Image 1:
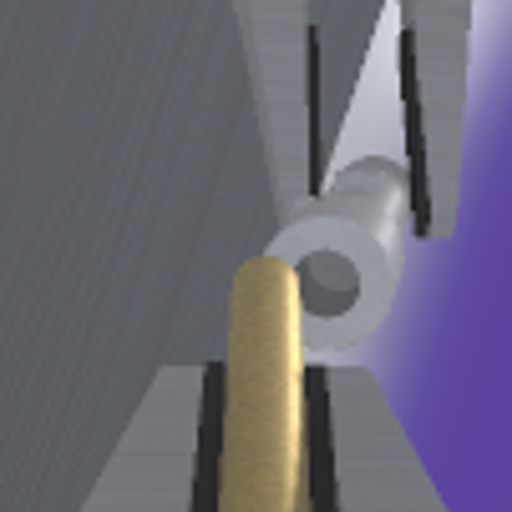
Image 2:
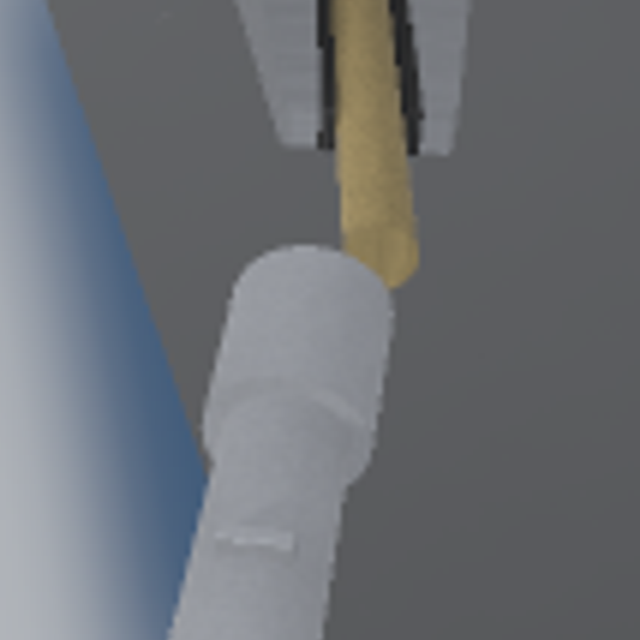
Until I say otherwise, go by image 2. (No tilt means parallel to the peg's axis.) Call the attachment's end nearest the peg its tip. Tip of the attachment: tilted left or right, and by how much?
Right by 9°
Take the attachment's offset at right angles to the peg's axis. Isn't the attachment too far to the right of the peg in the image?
No
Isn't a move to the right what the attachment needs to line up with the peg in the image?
Yes
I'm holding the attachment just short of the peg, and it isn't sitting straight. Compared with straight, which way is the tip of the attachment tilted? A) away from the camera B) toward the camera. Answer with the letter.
B
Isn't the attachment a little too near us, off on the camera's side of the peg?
No
